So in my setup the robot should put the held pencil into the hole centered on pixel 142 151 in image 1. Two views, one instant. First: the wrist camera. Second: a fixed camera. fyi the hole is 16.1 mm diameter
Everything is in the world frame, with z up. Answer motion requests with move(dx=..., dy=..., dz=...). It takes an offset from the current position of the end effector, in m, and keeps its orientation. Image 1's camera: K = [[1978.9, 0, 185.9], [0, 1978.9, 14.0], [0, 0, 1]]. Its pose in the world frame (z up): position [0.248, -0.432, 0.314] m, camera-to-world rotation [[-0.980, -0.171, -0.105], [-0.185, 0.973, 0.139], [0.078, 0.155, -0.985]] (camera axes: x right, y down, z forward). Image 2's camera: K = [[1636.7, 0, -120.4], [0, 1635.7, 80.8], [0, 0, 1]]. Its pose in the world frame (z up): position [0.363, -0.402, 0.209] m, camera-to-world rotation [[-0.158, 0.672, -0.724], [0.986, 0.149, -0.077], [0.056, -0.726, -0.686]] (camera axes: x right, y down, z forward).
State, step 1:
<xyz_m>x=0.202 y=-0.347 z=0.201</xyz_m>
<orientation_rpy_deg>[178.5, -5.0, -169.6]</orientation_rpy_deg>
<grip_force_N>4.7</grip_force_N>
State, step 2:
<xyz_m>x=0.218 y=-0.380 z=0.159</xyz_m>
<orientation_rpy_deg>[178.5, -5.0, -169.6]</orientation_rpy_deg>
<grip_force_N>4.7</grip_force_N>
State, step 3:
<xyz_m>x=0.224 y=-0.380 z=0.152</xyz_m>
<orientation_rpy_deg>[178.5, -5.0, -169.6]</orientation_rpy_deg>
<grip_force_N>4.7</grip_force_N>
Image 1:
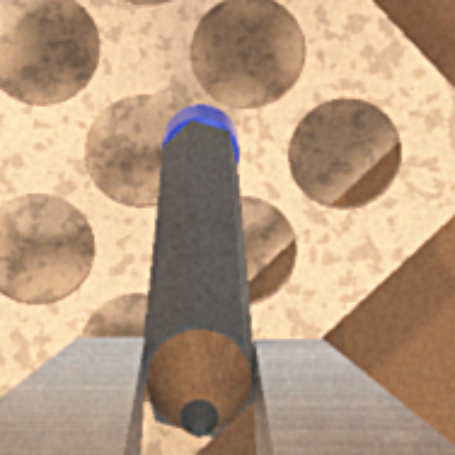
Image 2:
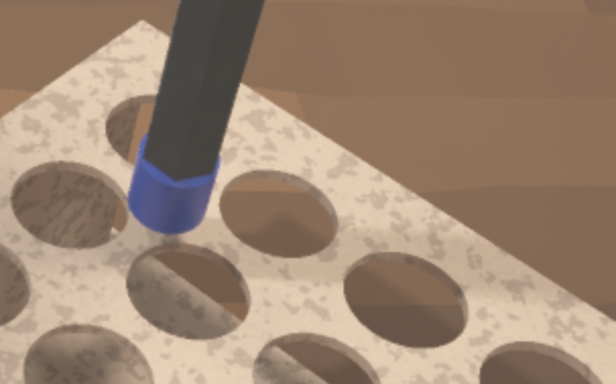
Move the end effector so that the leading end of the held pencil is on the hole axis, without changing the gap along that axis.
move(dx=0.007, dy=0.004, dz=0.000)
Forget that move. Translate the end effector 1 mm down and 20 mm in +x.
move(dx=0.020, dy=0.000, dz=-0.001)
